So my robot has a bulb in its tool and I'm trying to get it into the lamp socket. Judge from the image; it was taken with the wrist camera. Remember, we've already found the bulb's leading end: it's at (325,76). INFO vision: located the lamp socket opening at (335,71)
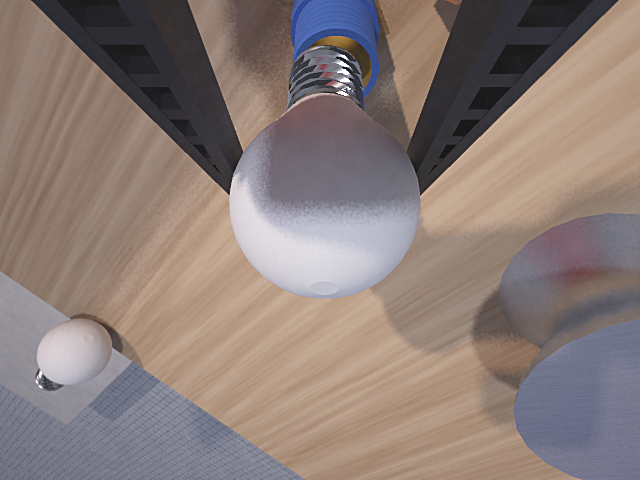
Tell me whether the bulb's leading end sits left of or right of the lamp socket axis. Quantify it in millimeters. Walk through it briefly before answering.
Leading end at (325,76), lamp socket at (335,71)
Gap along the axis ≈ 11.8 mm
Pushed straight in, it lands at (325,58)
Its miss has a component of 9.6 px left
Scale that way ≈ 2.66 px/mm
Offset = 9.6 / 2.66 = 3.6 mm
So: 3.6 mm left
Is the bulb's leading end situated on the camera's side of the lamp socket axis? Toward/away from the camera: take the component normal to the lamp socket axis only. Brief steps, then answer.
Leading end at (325,76), lamp socket at (335,71)
Gap along the axis ≈ 11.8 mm
Pushed straight in, it lands at (325,58)
Its miss has a component of 13.3 px towards the camera
Scale that way ≈ 2.47 px/mm
Offset = 13.3 / 2.47 = 5.4 mm
So: Yes
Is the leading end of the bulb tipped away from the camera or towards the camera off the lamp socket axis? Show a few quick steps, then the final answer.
If it were straight, the bulb would be seen about 33° from end-on
It's seen about 35° from end-on
Its tail end leans 35 - 33 = 2° away from the camera, so its leading end points towards the camera
So: Towards
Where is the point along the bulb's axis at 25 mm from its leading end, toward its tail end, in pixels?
(325,125)
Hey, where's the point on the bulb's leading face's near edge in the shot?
(325,45)
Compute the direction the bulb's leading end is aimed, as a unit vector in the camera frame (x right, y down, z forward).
[0.01, -0.84, 0.55]
